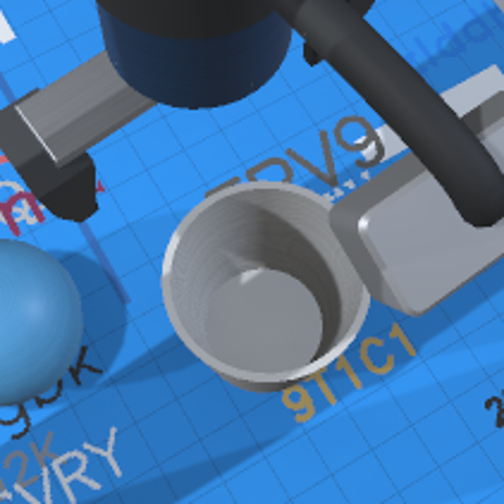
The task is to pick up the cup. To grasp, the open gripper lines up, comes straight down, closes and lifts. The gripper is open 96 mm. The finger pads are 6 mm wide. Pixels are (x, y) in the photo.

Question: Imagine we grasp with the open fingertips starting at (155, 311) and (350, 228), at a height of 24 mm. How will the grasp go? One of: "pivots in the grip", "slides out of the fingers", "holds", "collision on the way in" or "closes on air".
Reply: holds
